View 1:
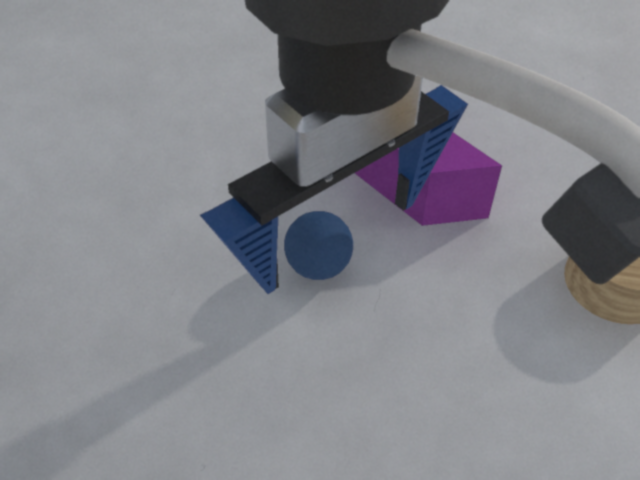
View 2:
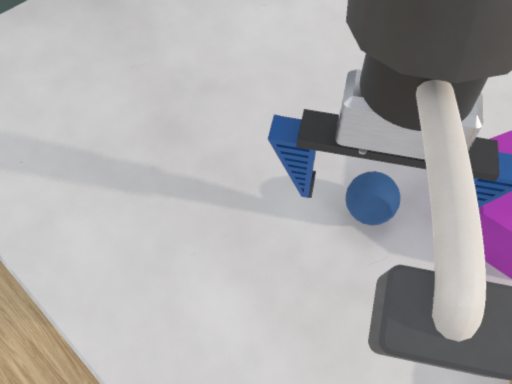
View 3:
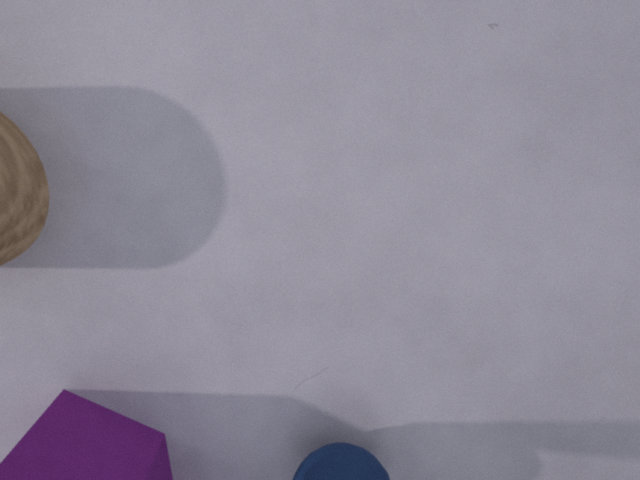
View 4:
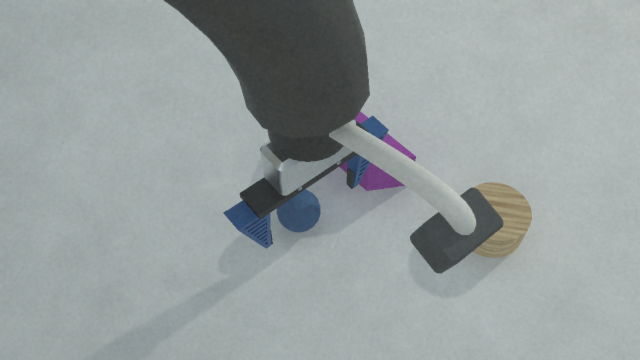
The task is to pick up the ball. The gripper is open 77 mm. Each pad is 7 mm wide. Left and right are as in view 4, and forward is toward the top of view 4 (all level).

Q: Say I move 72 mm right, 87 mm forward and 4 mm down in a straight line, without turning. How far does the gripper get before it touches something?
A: About 18 mm
